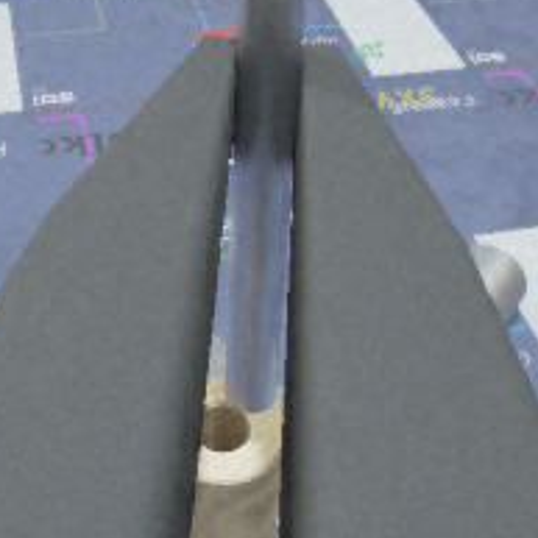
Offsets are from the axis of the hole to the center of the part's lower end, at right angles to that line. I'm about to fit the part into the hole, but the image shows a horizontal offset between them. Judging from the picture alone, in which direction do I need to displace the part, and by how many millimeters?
Left, 3 mm.

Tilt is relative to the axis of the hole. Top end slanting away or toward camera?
away

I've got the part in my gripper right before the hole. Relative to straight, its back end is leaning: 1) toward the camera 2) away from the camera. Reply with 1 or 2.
2
